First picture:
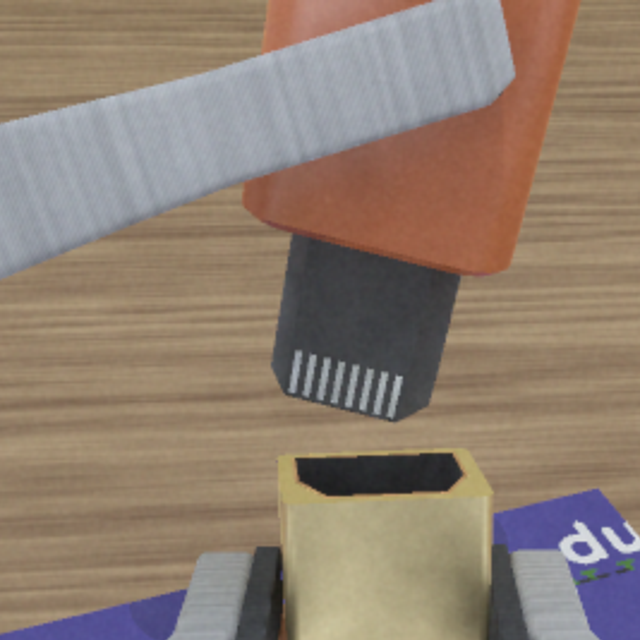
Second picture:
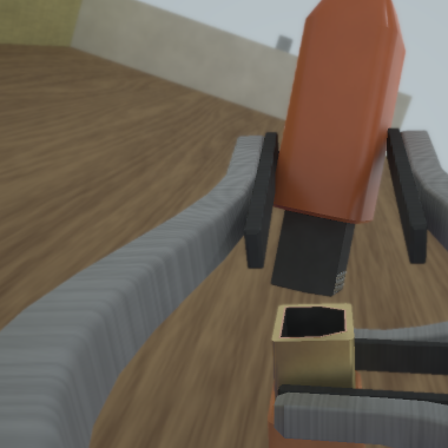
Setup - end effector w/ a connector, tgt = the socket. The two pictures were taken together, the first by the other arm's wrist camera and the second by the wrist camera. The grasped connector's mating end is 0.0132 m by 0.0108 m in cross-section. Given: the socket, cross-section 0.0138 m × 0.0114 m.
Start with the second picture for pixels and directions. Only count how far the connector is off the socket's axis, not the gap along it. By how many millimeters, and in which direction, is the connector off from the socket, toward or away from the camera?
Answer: 2 mm toward the camera

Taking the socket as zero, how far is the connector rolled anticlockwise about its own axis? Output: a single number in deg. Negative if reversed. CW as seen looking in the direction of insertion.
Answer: -13

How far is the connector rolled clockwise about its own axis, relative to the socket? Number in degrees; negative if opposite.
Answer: 13

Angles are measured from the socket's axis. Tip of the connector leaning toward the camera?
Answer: Yes

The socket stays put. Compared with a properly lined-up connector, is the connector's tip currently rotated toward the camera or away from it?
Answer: The tip is rotated 10° toward the camera.

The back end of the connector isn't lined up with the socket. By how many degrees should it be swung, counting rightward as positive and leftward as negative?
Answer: -13°
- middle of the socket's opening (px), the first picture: (380, 474)
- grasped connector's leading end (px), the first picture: (351, 383)
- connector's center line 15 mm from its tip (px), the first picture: (388, 199)
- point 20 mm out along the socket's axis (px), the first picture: (378, 222)
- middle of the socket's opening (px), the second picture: (314, 321)
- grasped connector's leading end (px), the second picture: (308, 287)
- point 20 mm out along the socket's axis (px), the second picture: (310, 217)
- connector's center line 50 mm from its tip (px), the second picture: (361, 15)
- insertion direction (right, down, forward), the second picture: [0.03, 0.98, 0.20]
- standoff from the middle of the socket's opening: 0.8 cm
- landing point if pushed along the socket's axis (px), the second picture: (310, 326)
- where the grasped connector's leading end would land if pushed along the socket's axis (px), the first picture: (352, 473)

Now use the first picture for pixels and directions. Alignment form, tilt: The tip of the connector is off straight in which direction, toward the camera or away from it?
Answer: The tip is off straight by 12° away from the camera.

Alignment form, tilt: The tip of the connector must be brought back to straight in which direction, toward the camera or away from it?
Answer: The tip must be brought back 12° toward the camera.
